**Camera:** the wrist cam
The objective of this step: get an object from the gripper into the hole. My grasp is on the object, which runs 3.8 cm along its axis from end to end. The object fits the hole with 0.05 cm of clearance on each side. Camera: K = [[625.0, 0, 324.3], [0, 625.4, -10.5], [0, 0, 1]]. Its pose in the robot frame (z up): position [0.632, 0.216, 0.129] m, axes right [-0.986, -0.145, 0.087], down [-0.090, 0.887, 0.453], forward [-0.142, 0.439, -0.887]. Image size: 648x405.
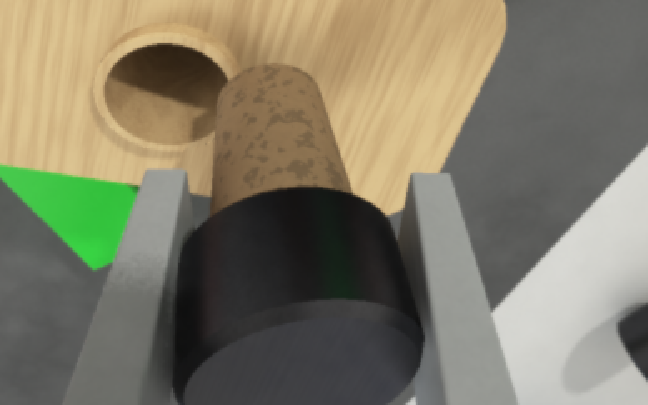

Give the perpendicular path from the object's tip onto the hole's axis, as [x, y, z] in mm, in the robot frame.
[14.4, 2.2, 0.0]

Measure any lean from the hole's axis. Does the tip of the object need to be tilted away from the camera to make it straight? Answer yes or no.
yes

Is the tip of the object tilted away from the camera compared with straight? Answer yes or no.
no

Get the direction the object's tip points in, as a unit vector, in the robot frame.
[0.09, -0.10, -0.99]

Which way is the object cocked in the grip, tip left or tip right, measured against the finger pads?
left

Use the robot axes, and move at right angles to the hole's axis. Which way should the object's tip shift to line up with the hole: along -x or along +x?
+x

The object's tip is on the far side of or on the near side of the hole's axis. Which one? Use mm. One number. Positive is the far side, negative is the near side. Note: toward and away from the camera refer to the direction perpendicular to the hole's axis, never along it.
-2.4

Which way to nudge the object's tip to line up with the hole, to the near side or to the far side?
far side

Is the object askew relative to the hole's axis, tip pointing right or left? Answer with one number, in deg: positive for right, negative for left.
-5

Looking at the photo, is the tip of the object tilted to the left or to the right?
To the left.

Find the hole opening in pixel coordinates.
[168, 96]

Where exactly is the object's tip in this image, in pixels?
[269, 103]

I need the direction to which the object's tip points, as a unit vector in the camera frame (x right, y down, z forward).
[-0.16, -0.55, 0.82]

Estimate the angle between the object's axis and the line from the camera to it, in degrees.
44

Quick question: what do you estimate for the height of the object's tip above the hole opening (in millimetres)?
3.1

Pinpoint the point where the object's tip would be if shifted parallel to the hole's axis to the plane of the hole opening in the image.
[269, 90]

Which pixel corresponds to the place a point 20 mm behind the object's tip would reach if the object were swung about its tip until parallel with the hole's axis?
[271, 211]
